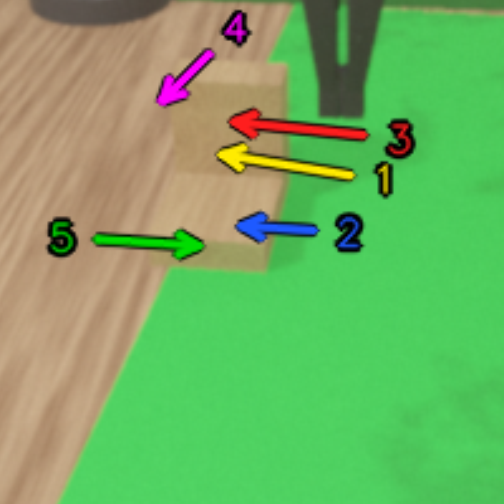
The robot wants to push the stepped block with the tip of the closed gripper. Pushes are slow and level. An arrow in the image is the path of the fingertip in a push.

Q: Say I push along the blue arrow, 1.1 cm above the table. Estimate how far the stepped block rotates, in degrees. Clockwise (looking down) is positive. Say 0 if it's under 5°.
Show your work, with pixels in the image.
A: The push goes from [313, 230] to [241, 225].
In the image, it goes mostly left.
The center of mass is at [227, 164]. Projected to the push's height, it's at [228, 185].
The push's line passes below the center of mass.
Pushing left, below the center of mass, turns it clockwise.
Answer: 23
